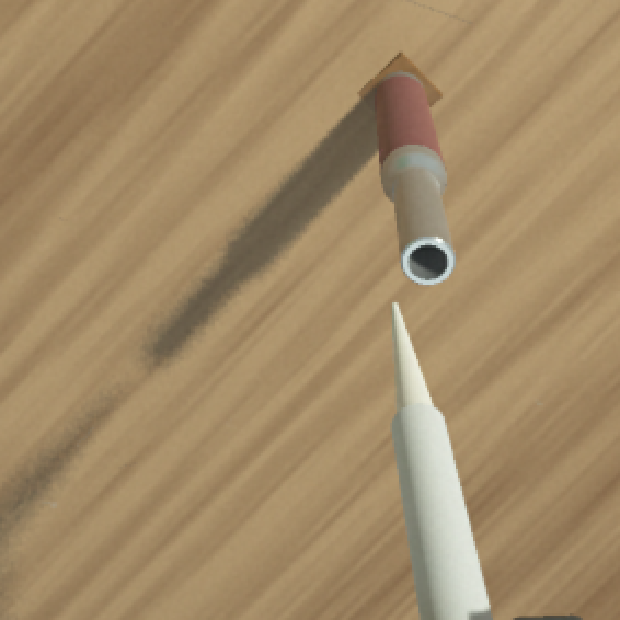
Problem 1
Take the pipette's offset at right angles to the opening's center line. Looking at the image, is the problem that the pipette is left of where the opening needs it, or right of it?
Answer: It's left of it.
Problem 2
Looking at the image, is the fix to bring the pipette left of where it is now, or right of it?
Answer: The fix is to bring it right.
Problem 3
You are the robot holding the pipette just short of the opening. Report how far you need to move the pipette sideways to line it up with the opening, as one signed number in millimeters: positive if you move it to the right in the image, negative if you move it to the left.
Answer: +7.0 mm
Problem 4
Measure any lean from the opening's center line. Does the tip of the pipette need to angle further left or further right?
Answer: Further right
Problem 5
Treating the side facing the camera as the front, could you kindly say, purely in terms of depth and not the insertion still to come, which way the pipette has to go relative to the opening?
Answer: Toward the front
